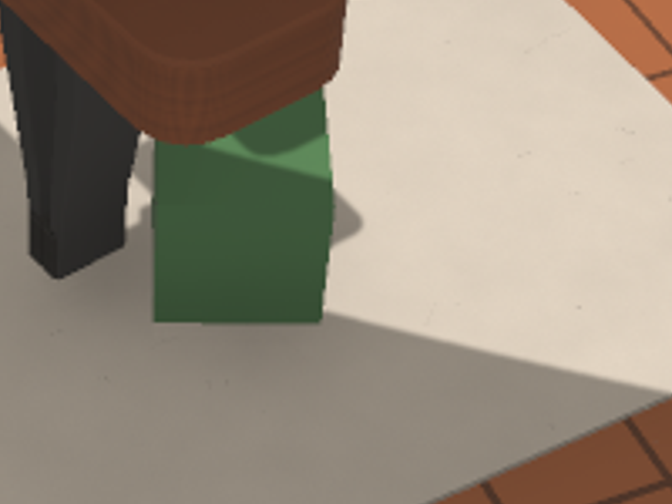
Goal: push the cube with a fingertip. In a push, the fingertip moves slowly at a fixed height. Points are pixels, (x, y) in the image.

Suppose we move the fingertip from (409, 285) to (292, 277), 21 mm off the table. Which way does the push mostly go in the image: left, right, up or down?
left

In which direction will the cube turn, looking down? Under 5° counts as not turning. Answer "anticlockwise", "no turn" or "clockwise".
clockwise
